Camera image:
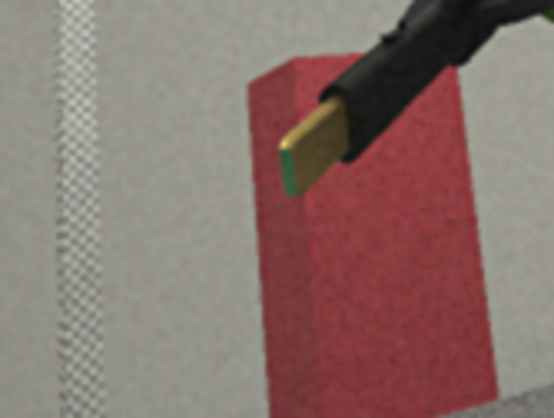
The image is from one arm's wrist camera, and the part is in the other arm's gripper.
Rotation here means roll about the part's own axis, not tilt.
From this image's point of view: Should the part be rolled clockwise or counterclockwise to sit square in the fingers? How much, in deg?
Counterclockwise, 16.9°
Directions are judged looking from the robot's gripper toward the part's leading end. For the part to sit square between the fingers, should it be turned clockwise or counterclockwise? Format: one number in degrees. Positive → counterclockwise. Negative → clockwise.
-16.9
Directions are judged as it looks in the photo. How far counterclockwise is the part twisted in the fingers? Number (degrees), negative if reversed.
-16.9
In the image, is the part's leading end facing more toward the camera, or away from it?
Toward
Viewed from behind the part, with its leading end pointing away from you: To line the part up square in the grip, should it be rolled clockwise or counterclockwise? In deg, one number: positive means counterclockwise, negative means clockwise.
-16.9
